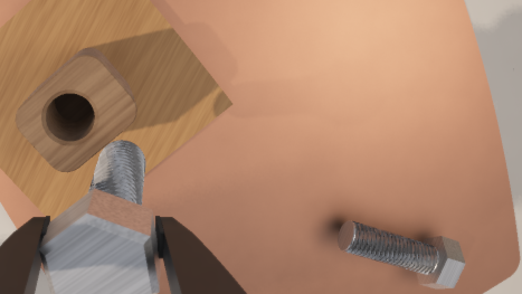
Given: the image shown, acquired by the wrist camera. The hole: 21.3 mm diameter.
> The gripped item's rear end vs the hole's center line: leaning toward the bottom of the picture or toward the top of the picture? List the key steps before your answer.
Leading end at (122, 161)
50 mm back along its center line: (111, 213)
If it were straight, that would be at (127, 199)
The difference has a component of 14.3 px toward the bottom of the picture
At about 2.82 px/mm, that's 14.3 / 2.82 = 5.1 mm
Its rear end leans asin(5.1 / 50) = 6° that way, so its leading end points toward the top of the picture
=> Down
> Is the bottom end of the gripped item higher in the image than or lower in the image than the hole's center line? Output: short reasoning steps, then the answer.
Leading end at (122, 161), hole at (70, 118)
Gap along the axis ≈ 10.5 mm
Pushed straight in, it lands at (121, 155)
Its miss has a component of 37.1 px toward the bottom of the picture
Scale that way ≈ 2.25 px/mm
Offset = 37.1 / 2.25 = 16.5 mm
=> Lower
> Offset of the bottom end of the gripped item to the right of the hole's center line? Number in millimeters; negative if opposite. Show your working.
Leading end at (122, 161), hole at (70, 118)
Gap along the axis ≈ 10.5 mm
Pushed straight in, it lands at (121, 155)
Its miss has a component of 51.5 px to the right
Scale that way ≈ 2.32 px/mm
Offset = 51.5 / 2.32 = 22.2 mm
=> +22.2
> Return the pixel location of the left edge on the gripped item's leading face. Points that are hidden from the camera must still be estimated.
(100, 160)
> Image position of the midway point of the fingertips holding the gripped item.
(102, 228)
